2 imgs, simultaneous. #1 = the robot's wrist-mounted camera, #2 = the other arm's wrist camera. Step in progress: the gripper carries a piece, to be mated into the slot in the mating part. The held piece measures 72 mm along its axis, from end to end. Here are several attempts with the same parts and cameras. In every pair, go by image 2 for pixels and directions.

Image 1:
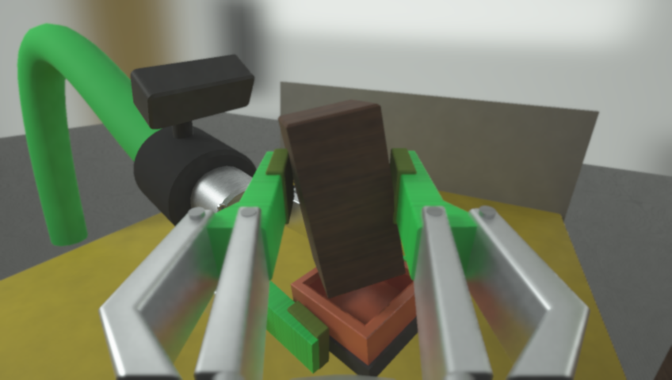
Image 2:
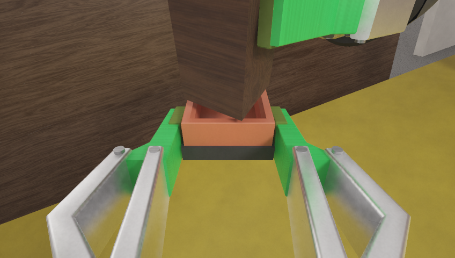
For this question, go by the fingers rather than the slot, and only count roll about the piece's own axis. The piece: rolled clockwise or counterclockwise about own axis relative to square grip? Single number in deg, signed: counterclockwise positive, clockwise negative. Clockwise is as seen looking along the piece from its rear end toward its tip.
15

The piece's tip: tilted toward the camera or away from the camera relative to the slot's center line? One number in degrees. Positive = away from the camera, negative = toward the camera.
9

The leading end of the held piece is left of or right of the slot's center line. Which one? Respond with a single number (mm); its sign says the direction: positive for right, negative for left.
0

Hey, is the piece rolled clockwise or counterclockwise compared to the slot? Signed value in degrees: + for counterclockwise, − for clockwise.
-30
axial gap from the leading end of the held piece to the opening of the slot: 6 mm

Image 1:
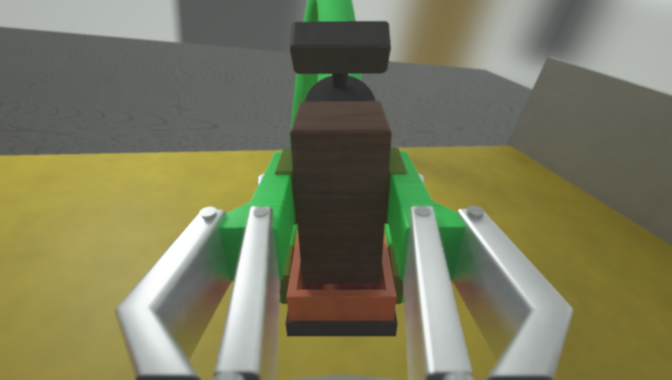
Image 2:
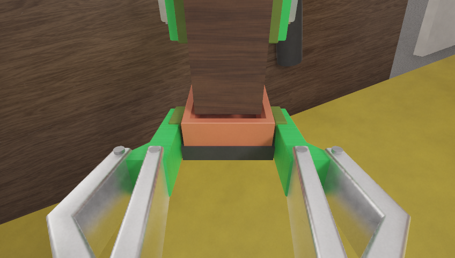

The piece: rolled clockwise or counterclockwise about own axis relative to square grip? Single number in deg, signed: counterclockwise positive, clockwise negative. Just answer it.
0

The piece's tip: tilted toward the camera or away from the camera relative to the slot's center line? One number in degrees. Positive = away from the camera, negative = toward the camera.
0

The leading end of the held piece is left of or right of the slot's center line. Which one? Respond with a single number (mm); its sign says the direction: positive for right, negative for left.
0

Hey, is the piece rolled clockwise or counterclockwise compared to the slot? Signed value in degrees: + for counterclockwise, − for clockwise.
0
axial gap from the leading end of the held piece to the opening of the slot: 0 mm

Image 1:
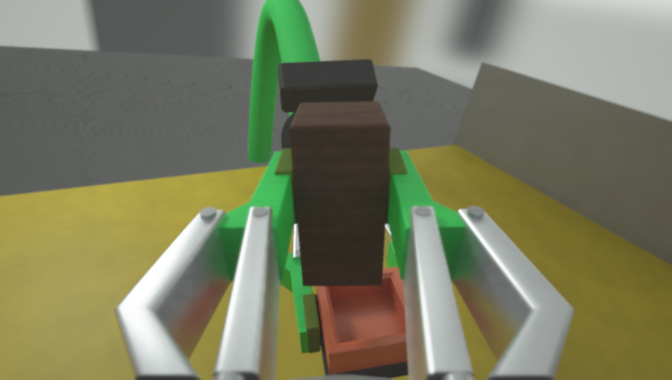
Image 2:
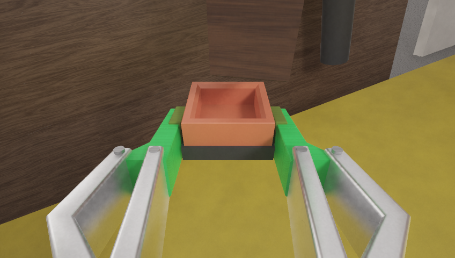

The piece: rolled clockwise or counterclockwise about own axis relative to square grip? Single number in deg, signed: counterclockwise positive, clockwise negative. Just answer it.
0

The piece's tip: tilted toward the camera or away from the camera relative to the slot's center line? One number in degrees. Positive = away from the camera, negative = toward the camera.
3

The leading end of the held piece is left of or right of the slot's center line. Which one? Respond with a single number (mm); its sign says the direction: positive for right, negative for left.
12

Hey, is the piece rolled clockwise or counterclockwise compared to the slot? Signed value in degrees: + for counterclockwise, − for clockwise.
-10
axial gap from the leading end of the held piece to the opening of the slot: 24 mm

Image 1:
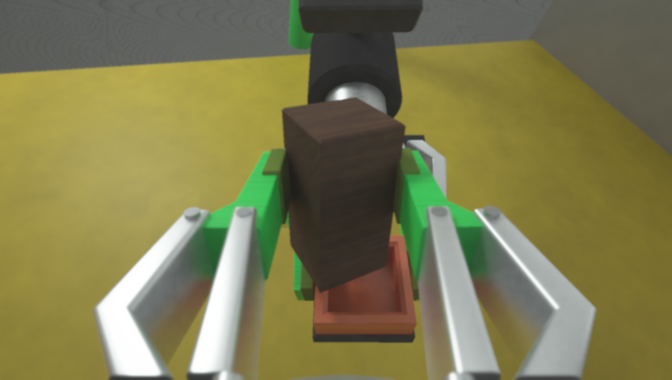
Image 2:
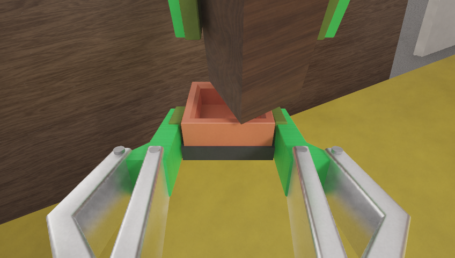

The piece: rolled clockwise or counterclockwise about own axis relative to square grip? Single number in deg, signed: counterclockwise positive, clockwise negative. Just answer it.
29

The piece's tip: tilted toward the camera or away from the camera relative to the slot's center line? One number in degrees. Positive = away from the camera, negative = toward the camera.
18

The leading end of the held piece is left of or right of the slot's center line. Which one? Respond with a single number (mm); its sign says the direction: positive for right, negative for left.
13

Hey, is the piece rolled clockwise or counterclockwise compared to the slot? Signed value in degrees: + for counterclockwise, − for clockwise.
28
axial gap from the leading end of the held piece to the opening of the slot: 9 mm
